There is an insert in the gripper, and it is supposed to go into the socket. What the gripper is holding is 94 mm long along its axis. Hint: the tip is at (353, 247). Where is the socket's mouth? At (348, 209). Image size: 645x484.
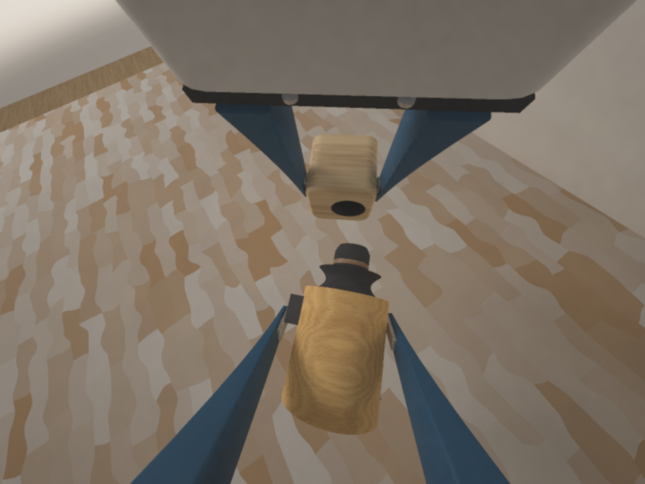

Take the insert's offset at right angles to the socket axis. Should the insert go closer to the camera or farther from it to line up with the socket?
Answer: Closer
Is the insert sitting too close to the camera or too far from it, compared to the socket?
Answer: Too far
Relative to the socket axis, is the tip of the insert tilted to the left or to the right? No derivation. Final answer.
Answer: Right
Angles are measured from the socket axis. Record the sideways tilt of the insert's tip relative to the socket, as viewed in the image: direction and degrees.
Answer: Right, 5°
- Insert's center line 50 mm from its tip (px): (341, 322)
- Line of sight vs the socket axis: 63°
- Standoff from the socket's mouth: 26.7 mm
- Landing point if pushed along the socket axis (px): (355, 213)
